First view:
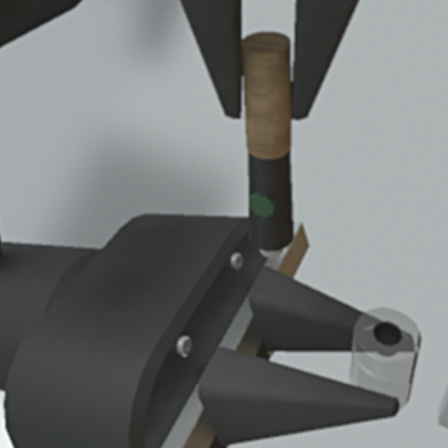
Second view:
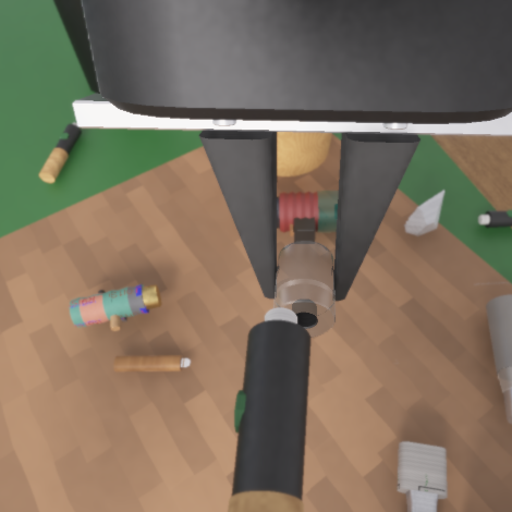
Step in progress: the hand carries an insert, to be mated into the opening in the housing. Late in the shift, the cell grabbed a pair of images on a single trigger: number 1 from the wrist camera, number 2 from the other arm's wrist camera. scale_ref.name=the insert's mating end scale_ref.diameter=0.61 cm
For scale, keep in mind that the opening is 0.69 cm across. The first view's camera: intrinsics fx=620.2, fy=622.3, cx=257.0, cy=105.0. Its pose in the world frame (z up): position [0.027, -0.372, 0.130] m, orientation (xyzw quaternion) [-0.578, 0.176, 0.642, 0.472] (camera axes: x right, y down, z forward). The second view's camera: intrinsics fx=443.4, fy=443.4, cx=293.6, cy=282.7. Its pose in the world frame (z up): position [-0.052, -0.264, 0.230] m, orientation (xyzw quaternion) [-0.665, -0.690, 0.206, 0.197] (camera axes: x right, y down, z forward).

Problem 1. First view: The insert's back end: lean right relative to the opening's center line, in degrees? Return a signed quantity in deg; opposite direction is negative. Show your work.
Tip at x=272, y=249
50 mm back along its center line: x=267, y=75
If it were straight, that would be at x=272, y=76
The difference has a component of 5.9 px left
At about 4.74 px/mm, that's 5.9 / 4.74 = 1.2 mm
Its back end leans asin(1.2 / 50) = 1° that way, so its tip points right
Answer: -1
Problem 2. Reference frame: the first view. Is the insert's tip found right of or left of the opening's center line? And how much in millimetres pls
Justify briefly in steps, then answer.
Tip at x=272, y=249, opening at x=387, y=333
Gap along the axis ≈ 21.8 mm
Pushed straight in, it lands at x=271, y=307
Its miss has a component of 117.8 px left
Scale that way ≈ 3.81 px/mm
Offset = 117.8 / 3.81 = 30.9 mm
Answer: 30.9 mm left
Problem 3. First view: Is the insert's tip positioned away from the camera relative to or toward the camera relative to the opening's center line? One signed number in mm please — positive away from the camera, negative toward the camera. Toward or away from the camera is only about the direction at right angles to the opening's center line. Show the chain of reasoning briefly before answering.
The first view: tip at x=272, y=249, opening at x=387, y=333
The second view: tip at x=281, y=317, opening at x=303, y=320
Let g be the gap along the axis, d the offset away from the first view's camera, and s the offset to the right in the first view
s ≈ -30.9 mm
In the first view it looks 13.0 mm out along the axis: 0.63 g + 0.77 d + 0.11 s = 13.0
In the second view it looks -0.5 mm out along the axis: 0.81 g - 0.15 d + 0.57 s = -0.5
Solving: g = 21.8 mm, d = 3.5 mm
Answer: 3.5
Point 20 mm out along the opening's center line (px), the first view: x=396, y=279
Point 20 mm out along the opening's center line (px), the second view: x=302, y=388
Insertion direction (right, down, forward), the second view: [0.04, -0.76, 0.65]
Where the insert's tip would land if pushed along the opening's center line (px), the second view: x=286, y=236
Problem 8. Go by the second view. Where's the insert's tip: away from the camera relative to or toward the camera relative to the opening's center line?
Toward
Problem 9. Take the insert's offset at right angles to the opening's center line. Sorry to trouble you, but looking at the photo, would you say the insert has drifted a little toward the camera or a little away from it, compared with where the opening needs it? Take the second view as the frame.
toward
